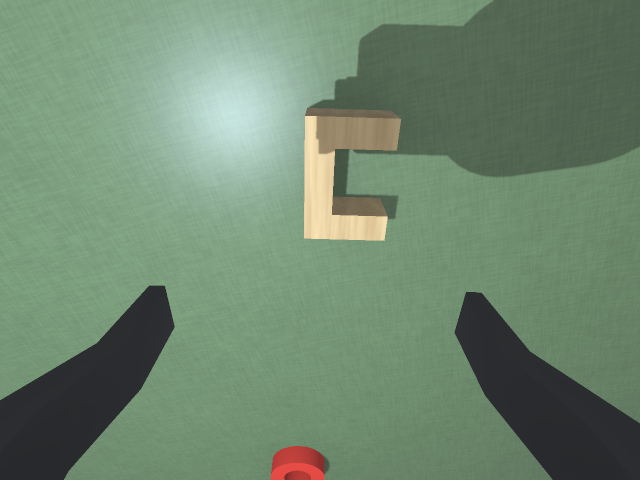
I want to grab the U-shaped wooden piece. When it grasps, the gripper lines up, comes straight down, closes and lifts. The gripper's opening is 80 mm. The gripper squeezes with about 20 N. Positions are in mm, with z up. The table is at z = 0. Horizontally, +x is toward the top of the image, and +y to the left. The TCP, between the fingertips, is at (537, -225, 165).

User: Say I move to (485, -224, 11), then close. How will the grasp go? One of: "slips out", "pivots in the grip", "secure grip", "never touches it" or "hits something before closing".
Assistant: hits something before closing

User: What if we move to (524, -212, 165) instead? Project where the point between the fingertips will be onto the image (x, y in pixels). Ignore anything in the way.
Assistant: (272, 344)

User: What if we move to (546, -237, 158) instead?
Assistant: (358, 267)

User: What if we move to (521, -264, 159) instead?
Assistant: (440, 337)

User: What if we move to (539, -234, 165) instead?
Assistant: (347, 303)
